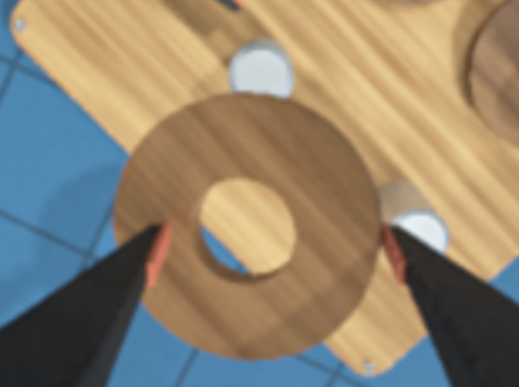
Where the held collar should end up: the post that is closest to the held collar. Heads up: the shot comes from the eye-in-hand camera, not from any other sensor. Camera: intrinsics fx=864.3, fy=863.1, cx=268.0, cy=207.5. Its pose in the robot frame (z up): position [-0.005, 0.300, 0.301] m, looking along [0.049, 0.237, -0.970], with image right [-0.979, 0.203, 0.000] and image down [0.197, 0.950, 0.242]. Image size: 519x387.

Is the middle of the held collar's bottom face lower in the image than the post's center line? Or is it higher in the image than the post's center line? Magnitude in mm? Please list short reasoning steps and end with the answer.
Leading end at [250, 223], post at [261, 77]
Gap along the axis ≈ 75.4 mm
Pushed straight on, it lands at [255, 157]
Its miss has a component of 80.3 px down in the image
Scale that way ≈ 3.39 px/mm
Offset = 80.3 / 3.39 = 23.7 mm
So: lower, 23.7 mm
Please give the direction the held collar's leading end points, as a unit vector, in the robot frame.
[-0.23, 0.06, -0.97]
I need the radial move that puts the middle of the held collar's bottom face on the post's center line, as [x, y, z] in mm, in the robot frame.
[-6.5, -22.9, 0.0]
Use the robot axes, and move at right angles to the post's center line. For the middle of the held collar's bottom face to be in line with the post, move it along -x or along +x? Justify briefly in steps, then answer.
Move right ≈ 1.7 mm, along [-0.98, 0.20, 0.00]
Move down in the image ≈ -23.7 mm, along [0.20, 0.98, 0.00]
x: 1.7 × -0.98 + -23.7 × 0.2 = -6.4 mm
So: -x
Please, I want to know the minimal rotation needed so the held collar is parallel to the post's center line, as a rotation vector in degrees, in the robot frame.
[-3, -13, 0]
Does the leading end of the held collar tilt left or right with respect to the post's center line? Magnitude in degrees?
Can't tell exactly from this view: somewhere between 6 degrees left and 24 degrees right. I'd look again from closer, or from another side.
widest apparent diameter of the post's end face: 54 px
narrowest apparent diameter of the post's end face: 54 px
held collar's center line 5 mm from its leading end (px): [244, 229]
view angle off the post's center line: 5 degrees
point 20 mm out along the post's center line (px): [260, 84]
